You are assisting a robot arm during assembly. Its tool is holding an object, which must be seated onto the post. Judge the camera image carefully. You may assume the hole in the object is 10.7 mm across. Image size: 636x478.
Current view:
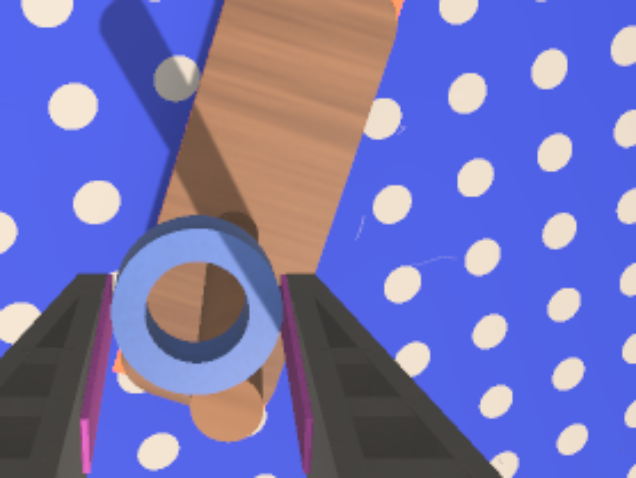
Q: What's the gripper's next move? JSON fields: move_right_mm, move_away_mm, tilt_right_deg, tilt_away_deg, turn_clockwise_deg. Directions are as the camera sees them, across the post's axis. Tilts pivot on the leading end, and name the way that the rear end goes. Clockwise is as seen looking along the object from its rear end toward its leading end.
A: {"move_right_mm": 4.6, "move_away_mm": 21.1, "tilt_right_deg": -5, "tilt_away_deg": 5, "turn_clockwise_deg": 0}
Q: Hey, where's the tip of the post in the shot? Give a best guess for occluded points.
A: (226, 408)
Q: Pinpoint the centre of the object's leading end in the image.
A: (195, 293)
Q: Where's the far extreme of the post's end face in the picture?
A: (224, 441)
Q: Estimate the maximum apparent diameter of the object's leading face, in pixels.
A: 162 px
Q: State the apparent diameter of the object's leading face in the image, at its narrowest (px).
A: 156 px
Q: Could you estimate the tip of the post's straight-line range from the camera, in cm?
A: 11.4 cm
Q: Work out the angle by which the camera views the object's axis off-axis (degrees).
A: 22°
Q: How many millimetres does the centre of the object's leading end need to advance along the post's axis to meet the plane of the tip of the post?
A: 12.3 mm
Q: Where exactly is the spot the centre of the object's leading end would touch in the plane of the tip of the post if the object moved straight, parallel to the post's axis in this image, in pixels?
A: (202, 247)
